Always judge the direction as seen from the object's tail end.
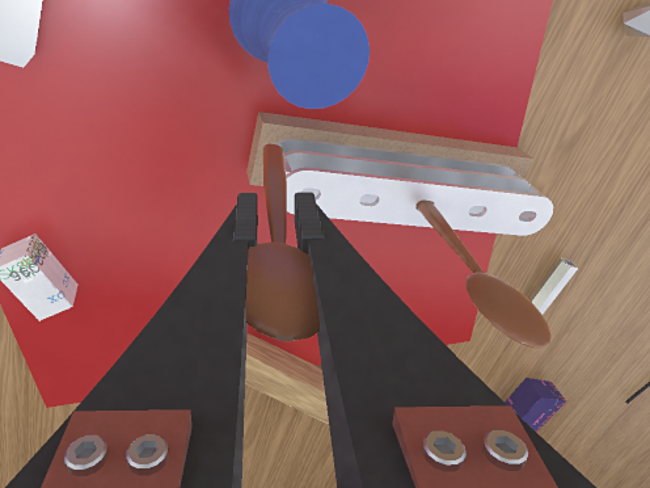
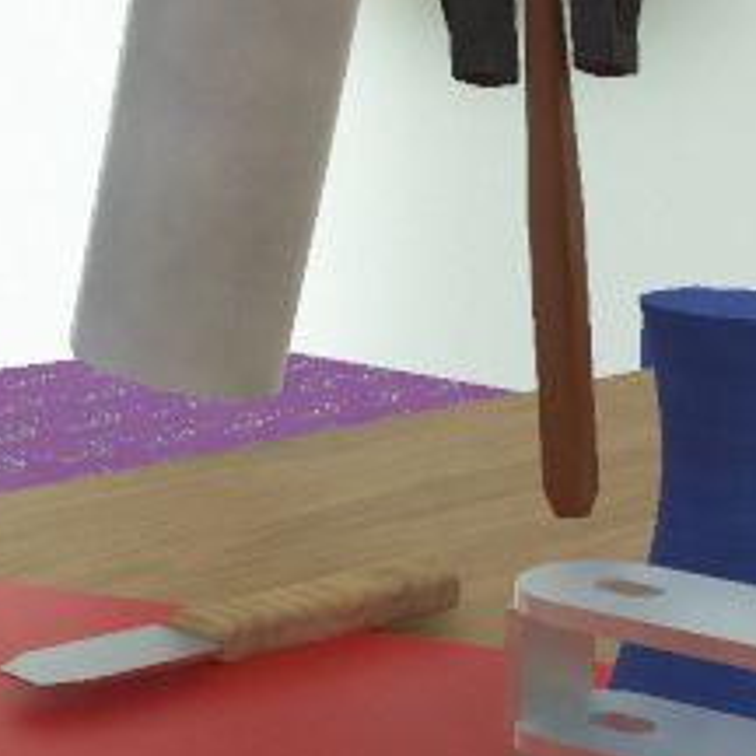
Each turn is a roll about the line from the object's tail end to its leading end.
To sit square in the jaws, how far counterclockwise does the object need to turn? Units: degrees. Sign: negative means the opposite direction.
10
